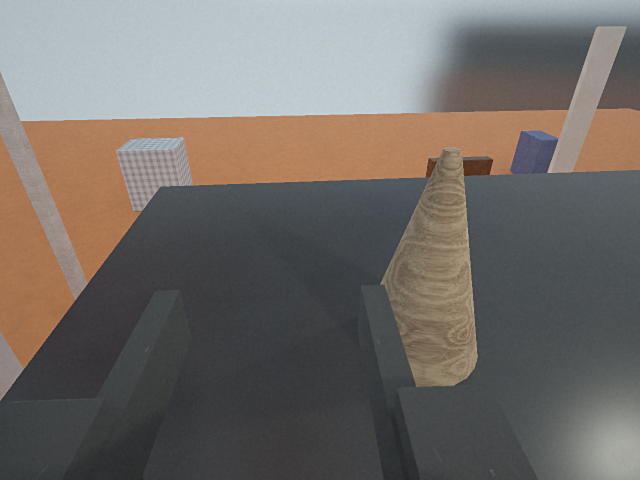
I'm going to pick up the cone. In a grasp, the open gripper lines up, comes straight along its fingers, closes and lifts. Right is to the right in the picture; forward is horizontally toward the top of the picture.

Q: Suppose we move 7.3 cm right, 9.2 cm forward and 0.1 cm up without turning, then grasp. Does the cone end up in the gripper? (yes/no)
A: yes

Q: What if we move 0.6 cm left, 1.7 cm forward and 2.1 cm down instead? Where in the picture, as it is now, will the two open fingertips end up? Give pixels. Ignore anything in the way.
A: (197, 323) and (334, 319)

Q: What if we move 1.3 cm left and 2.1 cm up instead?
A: (118, 245) and (310, 241)

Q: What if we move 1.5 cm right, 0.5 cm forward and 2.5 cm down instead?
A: (252, 357) and (397, 352)

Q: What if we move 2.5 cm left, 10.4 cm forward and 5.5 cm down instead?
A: (217, 262) and (296, 260)
